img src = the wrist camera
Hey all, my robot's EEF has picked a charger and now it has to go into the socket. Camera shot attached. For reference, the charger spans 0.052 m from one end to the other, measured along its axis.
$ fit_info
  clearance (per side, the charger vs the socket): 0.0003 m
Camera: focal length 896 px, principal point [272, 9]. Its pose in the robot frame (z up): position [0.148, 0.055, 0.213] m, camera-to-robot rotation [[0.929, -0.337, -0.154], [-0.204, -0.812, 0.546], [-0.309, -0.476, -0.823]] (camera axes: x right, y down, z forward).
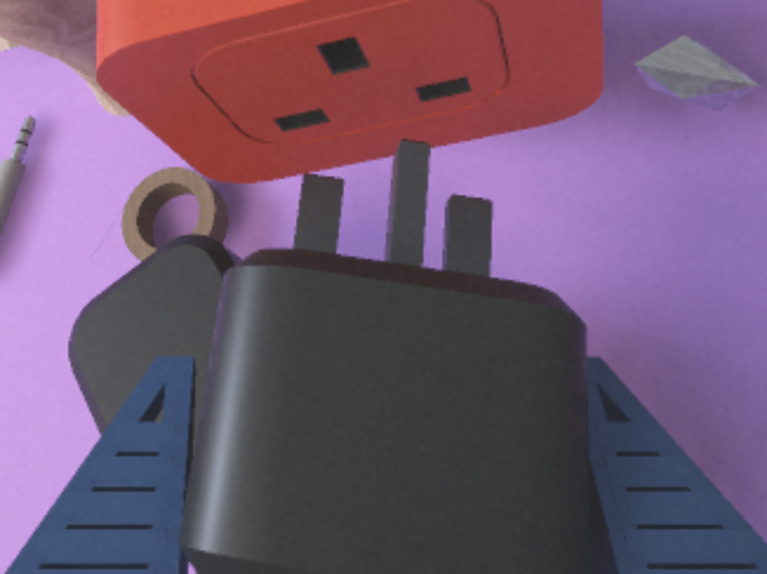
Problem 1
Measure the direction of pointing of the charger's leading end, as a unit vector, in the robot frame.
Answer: [0.35, 0.94, -0.03]
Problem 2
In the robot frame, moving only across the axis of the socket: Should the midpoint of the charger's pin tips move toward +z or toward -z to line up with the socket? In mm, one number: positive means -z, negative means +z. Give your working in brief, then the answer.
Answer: Move to the right ≈ -4.5 mm, along [0.98, -0.12, -0.15]
Move away from the viewer ≈ -7.4 mm, along [-0.15, 0.02, -0.99]
z: -4.5 × -0.15 + -7.4 × -0.99 = 8.0 mm
=> -8.0
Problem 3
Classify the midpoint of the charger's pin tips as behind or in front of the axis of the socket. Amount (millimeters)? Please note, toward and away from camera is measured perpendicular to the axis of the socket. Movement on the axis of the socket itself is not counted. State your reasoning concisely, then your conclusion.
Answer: Leading end at [404, 168], socket at [356, 79]
Gap along the axis ≈ 11.3 mm
Pushed straight in, it lands at [391, 96]
Its miss has a component of 22.3 px away from the viewer
Scale that way ≈ 3.01 px/mm
Offset = 22.3 / 3.01 = 7.4 mm
=> behind, 7.4 mm
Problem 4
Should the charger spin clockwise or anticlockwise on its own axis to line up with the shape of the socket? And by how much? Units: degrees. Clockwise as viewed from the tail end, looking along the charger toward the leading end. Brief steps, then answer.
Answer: Across its leading end, its midline runs from [305, 154] to [504, 182]
Matched to the socket, that would run from [308, 165] to [506, 171]
So it's rolled about 18° clockwise
=> anticlockwise, 18 degrees
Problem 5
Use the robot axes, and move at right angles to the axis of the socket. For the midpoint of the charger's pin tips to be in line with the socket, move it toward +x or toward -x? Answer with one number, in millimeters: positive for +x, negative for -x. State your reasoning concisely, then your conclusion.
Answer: Move to the right ≈ -4.5 mm, along [0.98, -0.12, -0.15]
Move away from the viewer ≈ -7.4 mm, along [-0.15, 0.02, -0.99]
x: -4.5 × 0.98 + -7.4 × -0.15 = -3.3 mm
=> -3.3
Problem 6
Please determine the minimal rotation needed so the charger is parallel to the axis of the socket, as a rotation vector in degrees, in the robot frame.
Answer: [2, 0, 14]
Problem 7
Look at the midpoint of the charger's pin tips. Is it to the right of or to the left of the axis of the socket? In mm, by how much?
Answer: right, 4.5 mm
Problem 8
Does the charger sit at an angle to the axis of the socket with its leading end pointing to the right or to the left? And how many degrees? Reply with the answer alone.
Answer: right, 14 degrees
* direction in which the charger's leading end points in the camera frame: [0.15, -0.86, 0.48]
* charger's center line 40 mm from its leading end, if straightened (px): [459, 485]
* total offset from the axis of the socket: 8.7 mm
